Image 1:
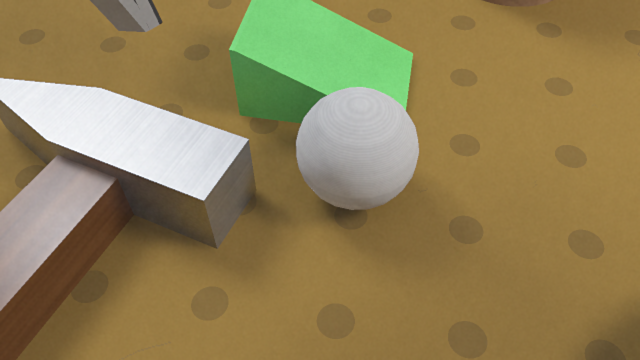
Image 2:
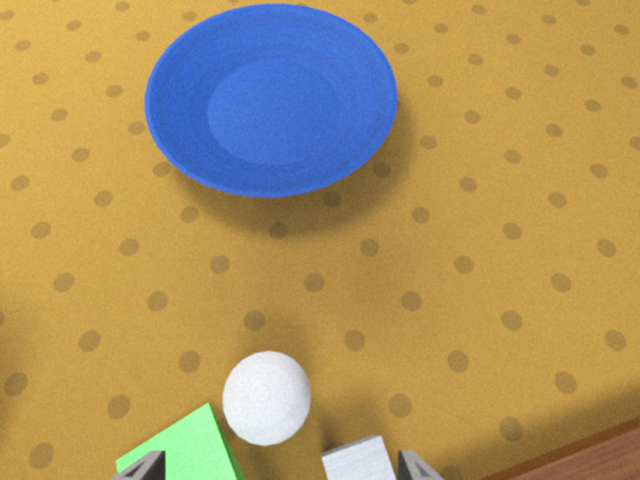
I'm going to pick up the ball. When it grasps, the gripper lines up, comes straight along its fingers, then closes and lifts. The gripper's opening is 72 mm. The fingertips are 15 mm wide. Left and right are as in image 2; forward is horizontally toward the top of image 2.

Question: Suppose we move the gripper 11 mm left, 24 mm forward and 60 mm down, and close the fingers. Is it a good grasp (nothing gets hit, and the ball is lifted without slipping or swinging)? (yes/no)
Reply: yes

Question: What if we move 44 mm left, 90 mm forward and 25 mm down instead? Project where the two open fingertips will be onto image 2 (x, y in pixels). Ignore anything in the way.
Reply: (116, 241) and (275, 242)

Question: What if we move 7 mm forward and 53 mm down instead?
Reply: (208, 441) and (373, 441)

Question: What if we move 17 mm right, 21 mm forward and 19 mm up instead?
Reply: (212, 397) and (460, 397)

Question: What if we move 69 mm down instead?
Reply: (215, 457) and (370, 458)

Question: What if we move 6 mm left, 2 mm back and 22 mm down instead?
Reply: (168, 473) and (369, 474)

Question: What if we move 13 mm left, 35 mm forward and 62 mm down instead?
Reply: (192, 377) and (342, 377)

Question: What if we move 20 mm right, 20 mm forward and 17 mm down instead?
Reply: (244, 407) and (439, 408)

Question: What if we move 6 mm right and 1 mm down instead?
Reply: (187, 473) and (416, 473)
